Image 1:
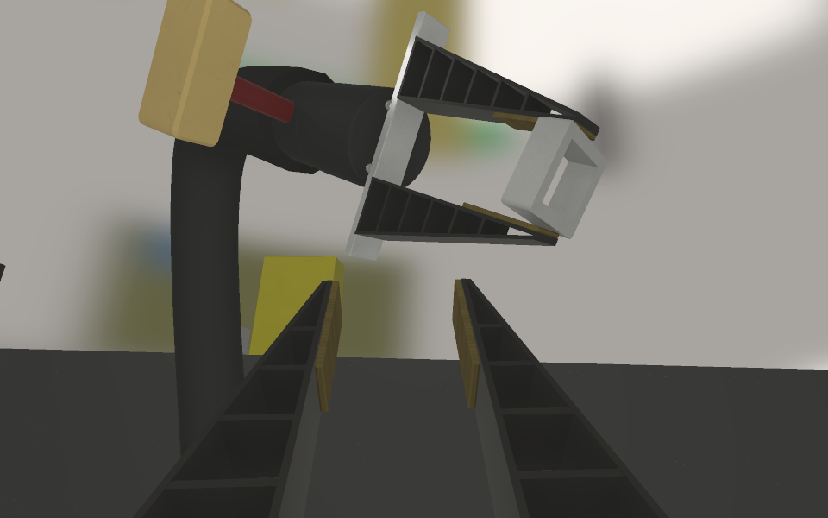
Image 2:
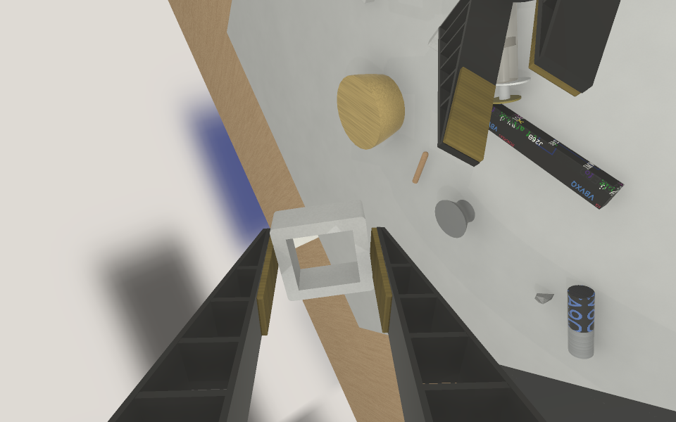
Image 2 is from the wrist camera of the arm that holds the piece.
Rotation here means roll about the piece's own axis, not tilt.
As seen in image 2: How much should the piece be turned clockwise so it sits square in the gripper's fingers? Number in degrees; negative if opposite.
8.7
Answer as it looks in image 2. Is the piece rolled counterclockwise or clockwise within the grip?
counterclockwise
